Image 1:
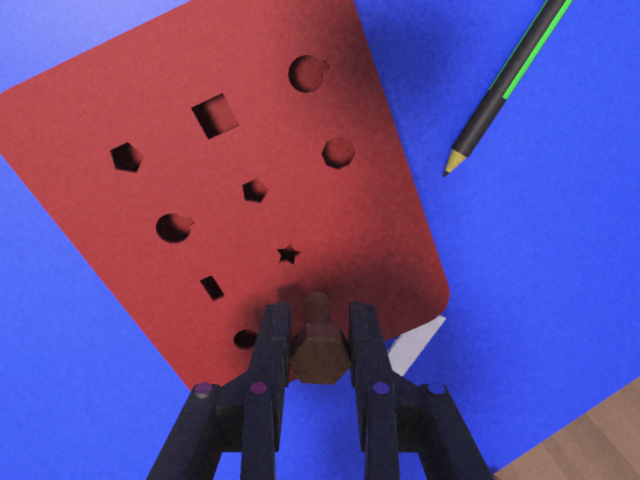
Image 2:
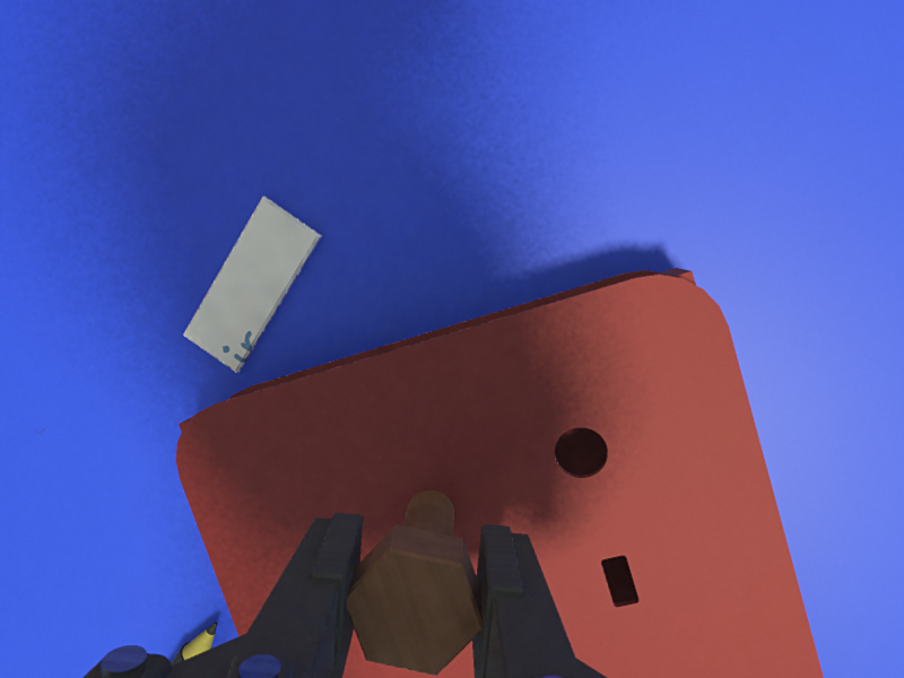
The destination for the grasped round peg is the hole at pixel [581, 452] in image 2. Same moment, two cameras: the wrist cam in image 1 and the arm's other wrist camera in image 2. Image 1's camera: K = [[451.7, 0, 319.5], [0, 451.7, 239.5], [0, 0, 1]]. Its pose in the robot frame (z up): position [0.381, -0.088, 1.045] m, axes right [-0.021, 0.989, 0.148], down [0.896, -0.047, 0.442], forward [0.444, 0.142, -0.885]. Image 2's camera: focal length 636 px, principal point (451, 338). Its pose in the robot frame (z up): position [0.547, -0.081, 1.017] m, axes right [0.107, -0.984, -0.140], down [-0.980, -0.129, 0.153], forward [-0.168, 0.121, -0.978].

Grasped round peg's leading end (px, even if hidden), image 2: (430, 511)
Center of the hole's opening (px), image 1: (246, 339)
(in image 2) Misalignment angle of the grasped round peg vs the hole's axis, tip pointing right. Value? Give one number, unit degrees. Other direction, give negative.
-5.7
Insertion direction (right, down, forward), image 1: [-0.15, -0.44, 0.88]
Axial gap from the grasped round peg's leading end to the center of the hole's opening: 0.6 mm
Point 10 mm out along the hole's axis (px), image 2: (584, 470)
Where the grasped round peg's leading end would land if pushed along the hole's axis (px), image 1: (315, 300)
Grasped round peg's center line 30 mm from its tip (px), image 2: (417, 588)
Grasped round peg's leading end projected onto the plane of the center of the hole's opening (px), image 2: (431, 510)
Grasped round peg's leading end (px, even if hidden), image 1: (316, 301)
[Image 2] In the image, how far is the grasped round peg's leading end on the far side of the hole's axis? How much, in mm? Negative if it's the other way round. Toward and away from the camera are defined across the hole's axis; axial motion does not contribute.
18.6
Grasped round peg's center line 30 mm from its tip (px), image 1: (319, 348)
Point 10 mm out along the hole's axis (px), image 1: (246, 355)
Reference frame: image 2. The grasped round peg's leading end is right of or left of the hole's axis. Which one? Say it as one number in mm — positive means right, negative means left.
-29.0
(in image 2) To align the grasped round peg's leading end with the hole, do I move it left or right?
Right
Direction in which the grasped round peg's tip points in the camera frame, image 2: [0.04, -0.16, 0.99]
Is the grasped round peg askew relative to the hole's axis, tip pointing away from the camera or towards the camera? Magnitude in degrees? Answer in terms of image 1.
Away, 0.4 degrees
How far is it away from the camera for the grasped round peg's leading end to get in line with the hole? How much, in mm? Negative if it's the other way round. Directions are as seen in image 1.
15.4
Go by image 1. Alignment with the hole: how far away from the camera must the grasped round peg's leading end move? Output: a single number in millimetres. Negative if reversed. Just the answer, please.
15.4
